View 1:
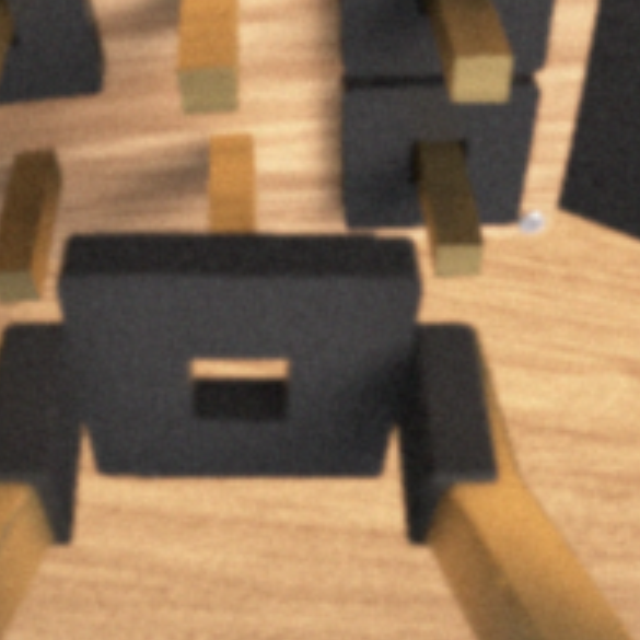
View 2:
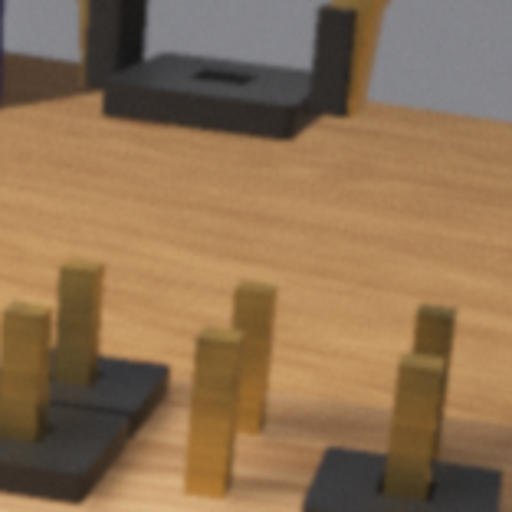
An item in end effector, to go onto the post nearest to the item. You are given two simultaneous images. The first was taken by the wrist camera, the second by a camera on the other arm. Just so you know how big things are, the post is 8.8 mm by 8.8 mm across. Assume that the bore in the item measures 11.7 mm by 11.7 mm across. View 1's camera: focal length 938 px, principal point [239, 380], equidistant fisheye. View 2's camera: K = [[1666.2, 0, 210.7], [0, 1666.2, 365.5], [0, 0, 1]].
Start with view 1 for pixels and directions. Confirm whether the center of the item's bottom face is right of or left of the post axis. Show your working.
Leading end at [239, 346], post at [208, 91]
Gap along the axis ≈ 45.3 mm
Pushed straight on, it lands at [239, 115]
Its miss has a component of 32.3 px right
Scale that way ≈ 6.5 px/mm
Offset = 32.3 / 6.5 = 5.0 mm
So: Right
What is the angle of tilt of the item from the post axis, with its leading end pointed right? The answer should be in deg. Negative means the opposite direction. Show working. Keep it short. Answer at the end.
Leading end at [239, 346]
10 mm back along its center line: [239, 411]
If it were straight, that would be at [239, 414]
The difference has a component of 0.9 px left
At about 8.54 px/mm, that's 0.9 / 8.54 = 0.1 mm
Its tail end leans asin(0.1 / 10) = 1° that way, so its leading end points right
So: 1
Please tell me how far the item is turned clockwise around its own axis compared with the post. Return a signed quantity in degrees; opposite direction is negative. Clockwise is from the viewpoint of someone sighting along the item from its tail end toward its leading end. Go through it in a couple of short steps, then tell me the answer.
Across its leading end, its midline runs from [83, 345] to [396, 347]
Matched to the post, that would run from [85, 354] to [397, 339]
So it's rolled about 5° clockwise
So: 5
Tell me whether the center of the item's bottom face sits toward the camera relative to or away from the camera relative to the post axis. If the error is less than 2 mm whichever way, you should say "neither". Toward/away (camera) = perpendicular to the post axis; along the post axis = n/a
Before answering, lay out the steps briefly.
View 1: leading end at [239, 346], post at [208, 91]
View 2: leading end at [222, 111], post at [220, 334]
Let g be the gap along the axis, d the offset away from view 1's camera, and s the offset to the right in view 1
s ≈ 5.0 mm
In view 1 it looks 30.9 mm out along the axis: 0.6 g + 0.8 d - 0.02 s = 30.9
In view 2 it looks 45.1 mm out along the axis: 0.96 g + 0.27 d + 0.08 s = 45.1
Solving: g = 45.2 mm, d = 4.9 mm
So: Away
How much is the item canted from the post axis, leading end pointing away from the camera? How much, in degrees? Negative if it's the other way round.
3
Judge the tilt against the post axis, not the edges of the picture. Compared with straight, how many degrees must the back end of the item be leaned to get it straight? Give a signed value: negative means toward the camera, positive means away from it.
+3°
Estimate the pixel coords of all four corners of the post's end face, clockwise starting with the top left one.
[175, 71], [234, 66], [239, 111], [183, 116]
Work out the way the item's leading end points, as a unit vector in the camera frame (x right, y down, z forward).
[0.01, -0.79, 0.62]
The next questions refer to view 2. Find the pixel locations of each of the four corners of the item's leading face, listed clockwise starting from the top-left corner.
[98, 116], [161, 84], [336, 107], [290, 143]
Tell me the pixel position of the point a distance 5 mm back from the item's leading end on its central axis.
[223, 87]
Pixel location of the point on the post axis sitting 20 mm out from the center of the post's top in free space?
[228, 240]
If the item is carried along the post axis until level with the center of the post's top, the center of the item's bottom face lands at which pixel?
[204, 325]
